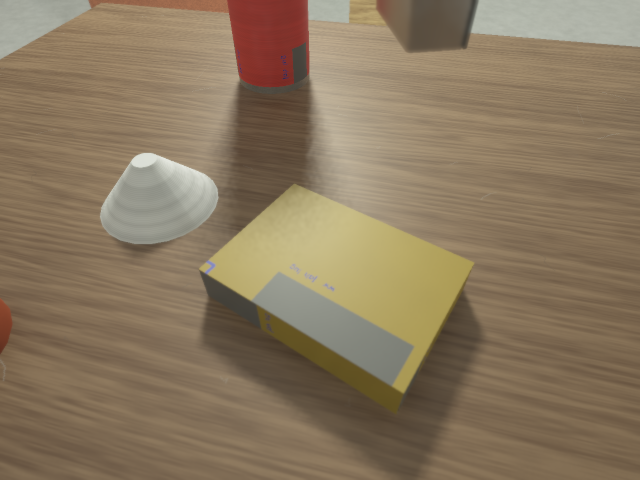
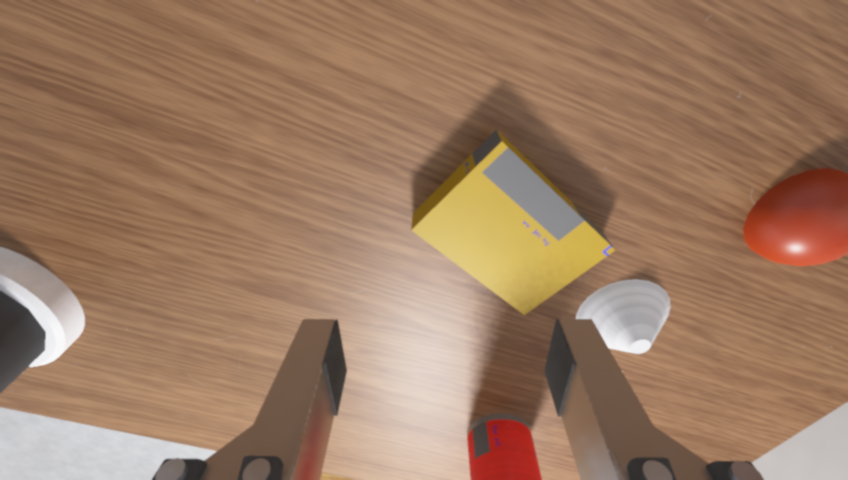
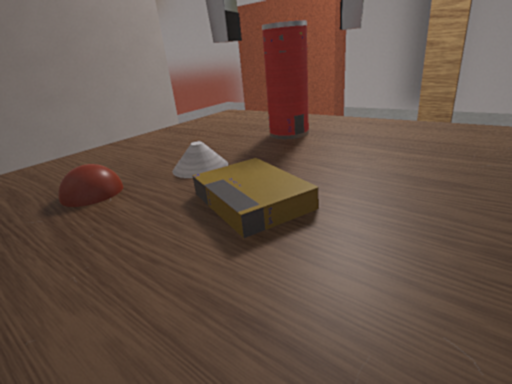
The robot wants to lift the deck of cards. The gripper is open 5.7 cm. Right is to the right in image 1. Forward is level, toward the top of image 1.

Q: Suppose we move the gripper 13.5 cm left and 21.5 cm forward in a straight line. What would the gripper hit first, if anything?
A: The can
